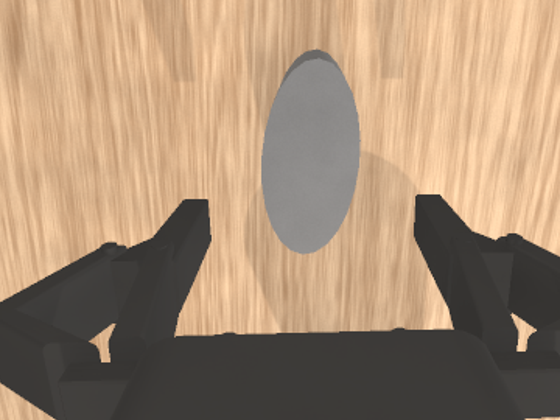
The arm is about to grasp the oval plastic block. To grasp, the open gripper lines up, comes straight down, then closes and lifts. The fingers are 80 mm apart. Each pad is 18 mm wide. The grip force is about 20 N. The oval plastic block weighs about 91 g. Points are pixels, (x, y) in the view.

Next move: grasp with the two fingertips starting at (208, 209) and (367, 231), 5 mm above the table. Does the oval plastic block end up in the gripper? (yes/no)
no
